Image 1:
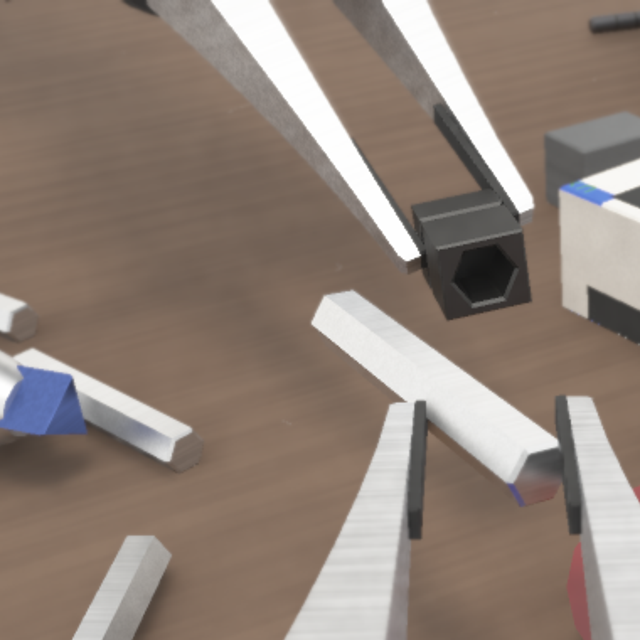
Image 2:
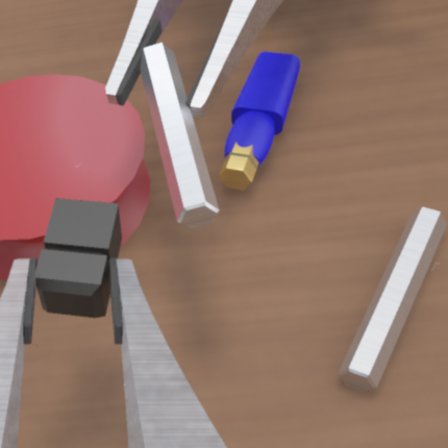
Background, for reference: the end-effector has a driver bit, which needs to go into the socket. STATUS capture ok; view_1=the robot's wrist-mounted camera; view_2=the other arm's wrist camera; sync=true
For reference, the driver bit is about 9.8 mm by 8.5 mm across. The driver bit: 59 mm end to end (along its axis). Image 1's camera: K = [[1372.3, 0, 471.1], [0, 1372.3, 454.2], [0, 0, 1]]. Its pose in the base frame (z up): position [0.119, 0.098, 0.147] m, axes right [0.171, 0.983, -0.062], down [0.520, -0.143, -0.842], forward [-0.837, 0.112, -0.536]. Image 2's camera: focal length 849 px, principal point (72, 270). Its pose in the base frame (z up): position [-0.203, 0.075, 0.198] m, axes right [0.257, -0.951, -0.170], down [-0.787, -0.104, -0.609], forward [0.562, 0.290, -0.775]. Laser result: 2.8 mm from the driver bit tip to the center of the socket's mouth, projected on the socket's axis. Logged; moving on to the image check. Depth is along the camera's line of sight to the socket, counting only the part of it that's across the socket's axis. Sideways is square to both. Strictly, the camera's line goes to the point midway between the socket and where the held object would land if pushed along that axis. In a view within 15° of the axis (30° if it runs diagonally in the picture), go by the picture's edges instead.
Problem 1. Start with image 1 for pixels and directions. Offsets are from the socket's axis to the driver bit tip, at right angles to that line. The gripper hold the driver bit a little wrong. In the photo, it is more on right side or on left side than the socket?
Left side
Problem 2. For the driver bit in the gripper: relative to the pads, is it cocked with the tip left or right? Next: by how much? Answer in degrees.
left, 31°
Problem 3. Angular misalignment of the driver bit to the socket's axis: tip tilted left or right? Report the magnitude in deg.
left, 17°
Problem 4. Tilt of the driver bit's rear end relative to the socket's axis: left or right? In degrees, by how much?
right, 17°
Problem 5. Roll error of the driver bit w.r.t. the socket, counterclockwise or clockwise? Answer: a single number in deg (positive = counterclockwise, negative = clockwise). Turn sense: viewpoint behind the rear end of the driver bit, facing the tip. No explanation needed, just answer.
-10
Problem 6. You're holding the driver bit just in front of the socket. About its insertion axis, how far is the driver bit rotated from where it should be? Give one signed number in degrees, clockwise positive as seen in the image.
+10°
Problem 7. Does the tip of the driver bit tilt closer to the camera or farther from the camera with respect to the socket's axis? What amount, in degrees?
closer, 8°
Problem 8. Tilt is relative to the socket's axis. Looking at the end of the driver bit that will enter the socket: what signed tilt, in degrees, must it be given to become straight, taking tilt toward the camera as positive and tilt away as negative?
-8°
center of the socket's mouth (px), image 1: (484, 276)
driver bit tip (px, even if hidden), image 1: (337, 316)
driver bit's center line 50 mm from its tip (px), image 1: (505, 447)
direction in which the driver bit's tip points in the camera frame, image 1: [-0.51, -0.42, 0.75]
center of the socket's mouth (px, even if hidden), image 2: (89, 217)
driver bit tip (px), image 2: (198, 217)
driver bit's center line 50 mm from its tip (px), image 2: (161, 76)
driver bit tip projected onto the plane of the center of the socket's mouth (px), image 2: (197, 227)
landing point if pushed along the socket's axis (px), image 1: (335, 310)
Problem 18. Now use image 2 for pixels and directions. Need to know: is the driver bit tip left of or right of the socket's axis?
right
